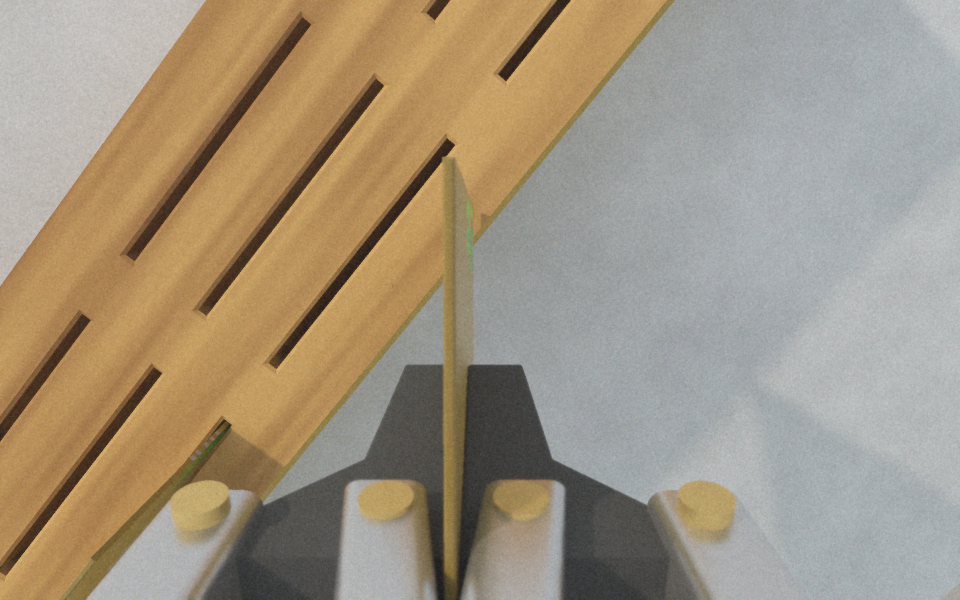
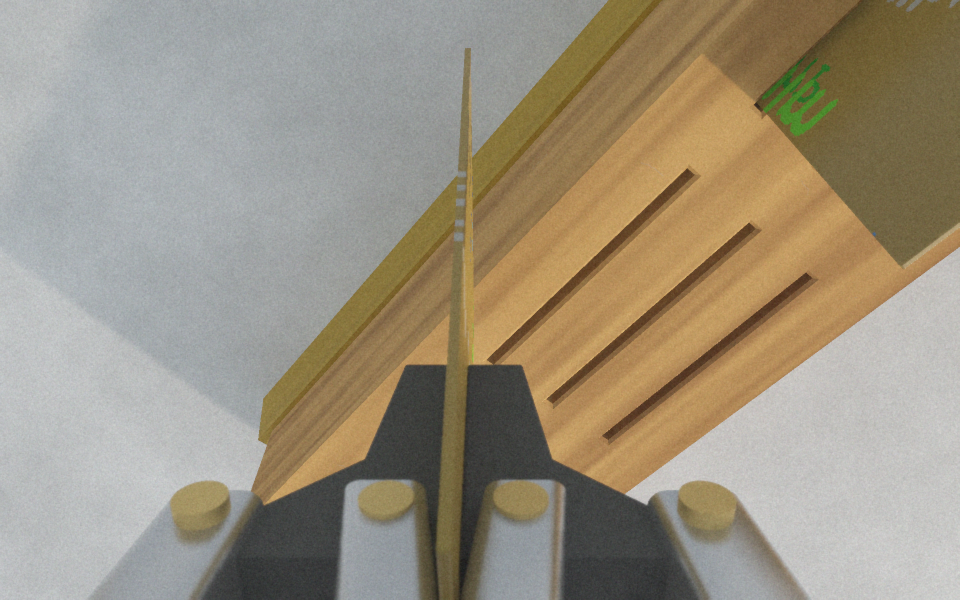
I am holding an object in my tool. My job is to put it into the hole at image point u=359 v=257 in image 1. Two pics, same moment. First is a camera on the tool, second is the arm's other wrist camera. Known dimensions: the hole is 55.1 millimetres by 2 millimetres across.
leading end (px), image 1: x=471, y=351
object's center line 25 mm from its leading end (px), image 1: x=468, y=376
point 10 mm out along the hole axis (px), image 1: x=350, y=263
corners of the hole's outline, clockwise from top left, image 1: x=445, y=139, x=454, y=146, x=276, y=368, x=268, y=362
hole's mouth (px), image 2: x=582, y=276
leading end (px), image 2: x=470, y=203
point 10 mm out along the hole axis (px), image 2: x=587, y=305
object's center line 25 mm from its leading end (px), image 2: x=467, y=291
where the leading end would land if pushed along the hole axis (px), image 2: x=470, y=192
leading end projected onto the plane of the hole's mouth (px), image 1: x=471, y=346
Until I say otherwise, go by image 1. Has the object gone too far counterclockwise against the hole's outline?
Yes
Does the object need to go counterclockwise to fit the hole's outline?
No
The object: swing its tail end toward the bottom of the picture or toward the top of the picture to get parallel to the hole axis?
down
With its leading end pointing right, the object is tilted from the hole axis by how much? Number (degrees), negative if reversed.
1
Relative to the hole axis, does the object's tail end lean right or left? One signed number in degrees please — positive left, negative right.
1
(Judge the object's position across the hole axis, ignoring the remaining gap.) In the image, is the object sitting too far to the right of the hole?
Yes
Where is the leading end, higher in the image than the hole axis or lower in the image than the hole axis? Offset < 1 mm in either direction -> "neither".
lower
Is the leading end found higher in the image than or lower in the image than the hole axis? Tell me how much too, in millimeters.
17.3 mm lower
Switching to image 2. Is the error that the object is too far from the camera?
No
